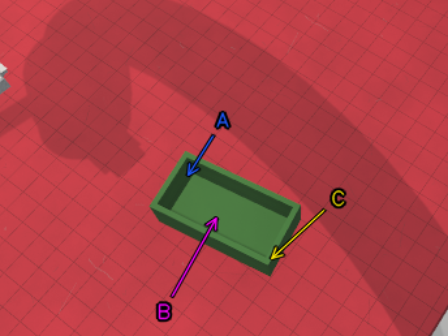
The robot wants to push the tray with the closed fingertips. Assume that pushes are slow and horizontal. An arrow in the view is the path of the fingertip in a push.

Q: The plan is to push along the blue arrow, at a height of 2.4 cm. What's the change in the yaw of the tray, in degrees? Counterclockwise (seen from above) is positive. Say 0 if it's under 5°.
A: 18

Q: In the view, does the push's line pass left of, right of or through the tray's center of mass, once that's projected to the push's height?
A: Left of it

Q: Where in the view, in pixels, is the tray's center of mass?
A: [228, 215]

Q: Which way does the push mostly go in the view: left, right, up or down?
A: down

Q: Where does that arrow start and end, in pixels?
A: From [213, 135] to [188, 175]
